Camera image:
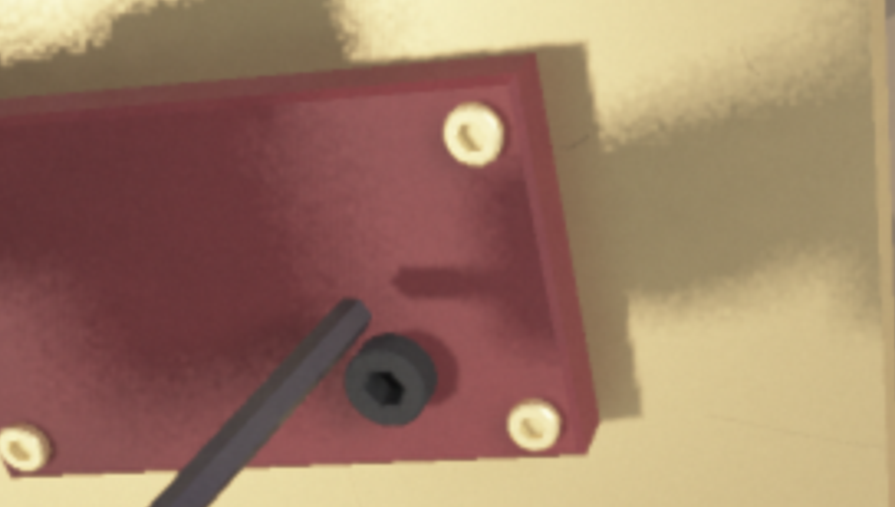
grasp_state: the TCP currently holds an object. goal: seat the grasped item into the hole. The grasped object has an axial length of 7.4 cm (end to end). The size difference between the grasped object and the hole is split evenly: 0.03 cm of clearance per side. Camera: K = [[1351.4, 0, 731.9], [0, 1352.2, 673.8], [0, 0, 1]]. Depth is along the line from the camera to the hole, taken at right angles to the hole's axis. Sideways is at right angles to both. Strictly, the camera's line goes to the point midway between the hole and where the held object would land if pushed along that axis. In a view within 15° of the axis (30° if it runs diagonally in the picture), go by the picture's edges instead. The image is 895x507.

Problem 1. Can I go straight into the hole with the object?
Not yet. Tilt the object's back end 12° to the near side, pivoting on its leading end. Turn it 6° counterclockwise, as seen from its back end. Shift the object 7.8 mm right and 7.4 mm to the far side. Then guide it straight in.
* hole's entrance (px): x=383, y=390
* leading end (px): x=356, y=311
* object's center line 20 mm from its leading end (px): x=269, y=407
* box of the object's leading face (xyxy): [339, 296, 372, 327]
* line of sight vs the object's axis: 43°
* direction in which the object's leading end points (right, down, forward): [0.27, -0.68, 0.68]
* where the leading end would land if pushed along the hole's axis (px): x=361, y=305
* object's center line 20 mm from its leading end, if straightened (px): x=292, y=387
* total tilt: 12°
